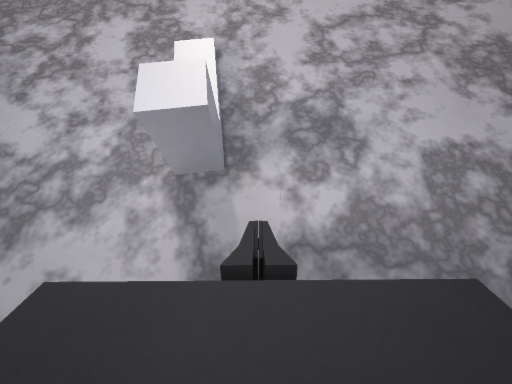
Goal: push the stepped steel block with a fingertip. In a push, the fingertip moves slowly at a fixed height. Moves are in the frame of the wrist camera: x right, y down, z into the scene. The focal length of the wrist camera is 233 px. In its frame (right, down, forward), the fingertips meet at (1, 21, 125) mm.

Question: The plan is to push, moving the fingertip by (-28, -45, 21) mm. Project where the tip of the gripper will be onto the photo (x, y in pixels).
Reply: (212, 154)

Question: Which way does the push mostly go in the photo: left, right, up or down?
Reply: up

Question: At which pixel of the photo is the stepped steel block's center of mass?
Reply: (191, 107)

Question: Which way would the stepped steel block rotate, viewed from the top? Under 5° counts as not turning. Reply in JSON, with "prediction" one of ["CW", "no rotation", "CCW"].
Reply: {"prediction": "no rotation"}

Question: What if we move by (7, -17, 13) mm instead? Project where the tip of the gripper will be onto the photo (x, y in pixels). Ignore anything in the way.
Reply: (269, 199)
